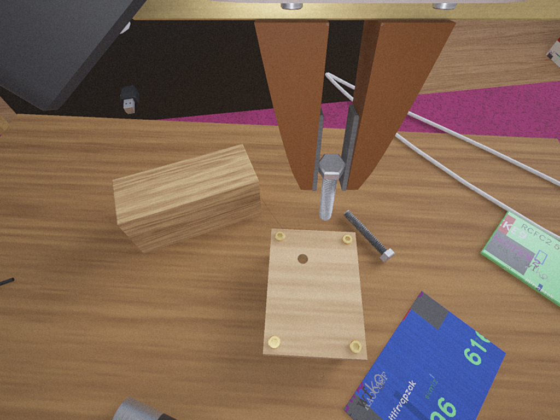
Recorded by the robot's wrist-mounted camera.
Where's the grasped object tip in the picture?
(325, 215)
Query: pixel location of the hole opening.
(302, 258)
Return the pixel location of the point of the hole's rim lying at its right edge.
(307, 260)
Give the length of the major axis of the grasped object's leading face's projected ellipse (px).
12 px
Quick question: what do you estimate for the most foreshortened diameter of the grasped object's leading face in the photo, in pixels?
10 px
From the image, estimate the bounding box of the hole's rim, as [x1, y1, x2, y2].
[297, 253, 308, 263]
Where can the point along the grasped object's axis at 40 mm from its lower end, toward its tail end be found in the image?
(331, 168)
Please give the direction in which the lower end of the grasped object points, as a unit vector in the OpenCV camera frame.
[0.08, 0.49, 0.87]
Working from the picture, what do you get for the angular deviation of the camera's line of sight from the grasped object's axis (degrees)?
26.9 deg
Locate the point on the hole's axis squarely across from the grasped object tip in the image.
(308, 227)
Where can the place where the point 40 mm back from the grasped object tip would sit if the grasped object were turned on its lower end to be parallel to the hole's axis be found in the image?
(339, 163)
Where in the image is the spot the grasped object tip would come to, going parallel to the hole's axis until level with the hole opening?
(316, 248)
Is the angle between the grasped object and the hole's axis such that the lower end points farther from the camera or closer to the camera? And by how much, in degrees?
Farther, 4.5 deg
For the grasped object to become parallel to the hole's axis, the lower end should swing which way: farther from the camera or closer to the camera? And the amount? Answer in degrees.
Closer, 4.5 deg
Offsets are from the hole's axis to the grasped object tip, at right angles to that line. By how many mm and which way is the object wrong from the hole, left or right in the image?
6.6 mm right
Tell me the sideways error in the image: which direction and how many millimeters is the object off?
Right, 6.6 mm
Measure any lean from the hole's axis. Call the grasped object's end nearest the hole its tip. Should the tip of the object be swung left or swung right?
It should be swung left.
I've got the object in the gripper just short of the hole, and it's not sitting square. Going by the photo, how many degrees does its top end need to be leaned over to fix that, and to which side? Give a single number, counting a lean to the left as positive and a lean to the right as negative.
-3.6°
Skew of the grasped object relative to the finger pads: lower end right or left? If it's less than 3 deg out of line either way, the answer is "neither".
Right
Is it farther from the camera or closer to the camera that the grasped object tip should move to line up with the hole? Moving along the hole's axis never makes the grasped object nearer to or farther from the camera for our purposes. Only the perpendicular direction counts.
Closer
